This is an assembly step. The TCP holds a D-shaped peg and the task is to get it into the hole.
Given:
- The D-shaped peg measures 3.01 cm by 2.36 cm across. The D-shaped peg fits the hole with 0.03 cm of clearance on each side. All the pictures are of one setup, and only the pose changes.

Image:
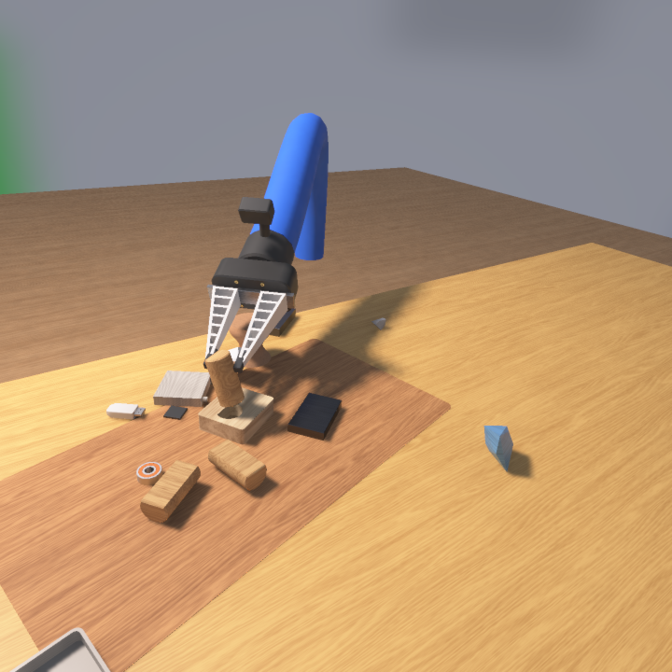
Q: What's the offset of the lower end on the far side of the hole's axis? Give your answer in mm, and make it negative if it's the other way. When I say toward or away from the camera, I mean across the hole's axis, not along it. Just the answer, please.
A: +1.8
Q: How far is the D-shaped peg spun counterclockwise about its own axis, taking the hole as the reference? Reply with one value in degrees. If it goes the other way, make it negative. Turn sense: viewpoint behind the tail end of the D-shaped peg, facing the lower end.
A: -2
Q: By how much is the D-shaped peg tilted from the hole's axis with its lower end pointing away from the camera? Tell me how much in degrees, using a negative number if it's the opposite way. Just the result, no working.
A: -10
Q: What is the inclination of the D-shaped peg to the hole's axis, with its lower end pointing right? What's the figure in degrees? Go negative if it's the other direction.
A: +14
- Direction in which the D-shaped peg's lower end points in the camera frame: [0.22, 0.91, 0.36]

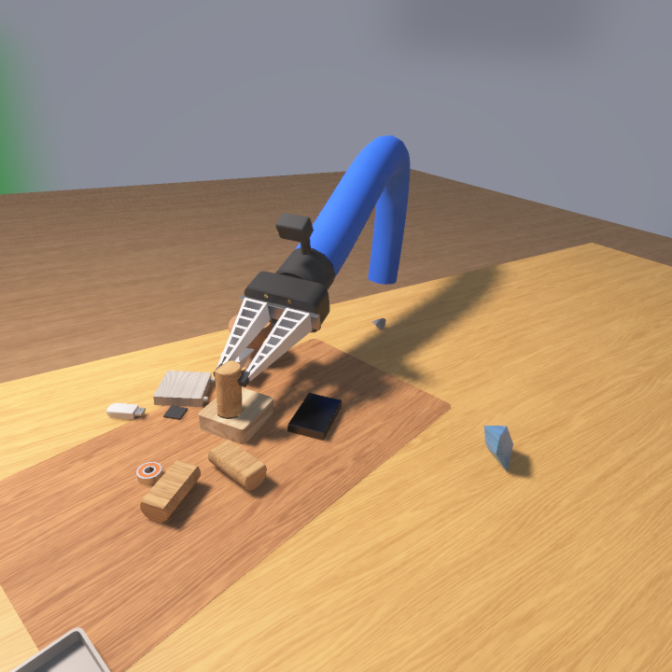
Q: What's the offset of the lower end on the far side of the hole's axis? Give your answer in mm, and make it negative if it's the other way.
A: 0.0
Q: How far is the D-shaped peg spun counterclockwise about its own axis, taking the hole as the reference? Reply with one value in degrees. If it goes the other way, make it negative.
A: 0
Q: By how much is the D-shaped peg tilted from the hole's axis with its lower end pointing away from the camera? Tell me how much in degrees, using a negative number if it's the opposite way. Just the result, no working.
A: 0
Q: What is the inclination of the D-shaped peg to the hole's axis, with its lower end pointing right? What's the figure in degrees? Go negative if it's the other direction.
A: 0
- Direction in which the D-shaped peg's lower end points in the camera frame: [-0.06, 0.88, 0.47]
